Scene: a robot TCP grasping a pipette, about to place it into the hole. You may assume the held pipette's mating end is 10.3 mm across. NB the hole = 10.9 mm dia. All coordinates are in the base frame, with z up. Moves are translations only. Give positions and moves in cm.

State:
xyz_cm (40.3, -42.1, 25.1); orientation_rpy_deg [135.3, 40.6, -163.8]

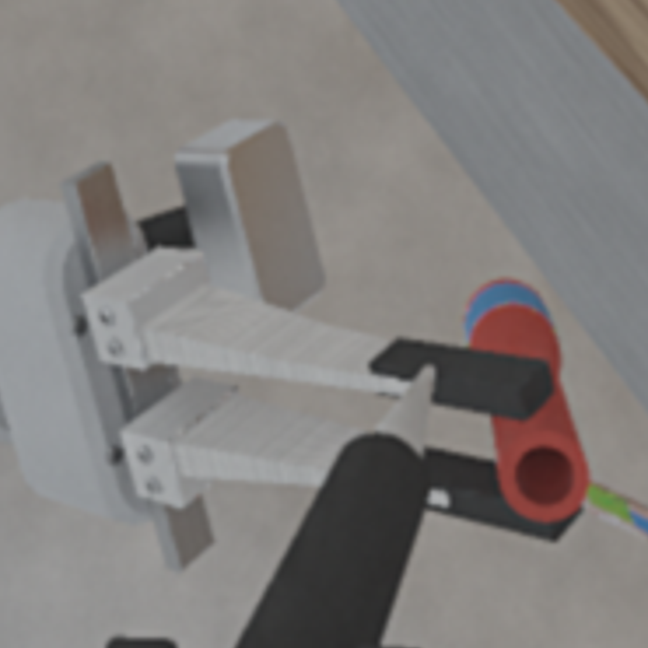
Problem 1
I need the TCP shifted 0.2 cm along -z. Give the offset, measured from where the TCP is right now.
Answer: (0.0, 0.0, -0.2)
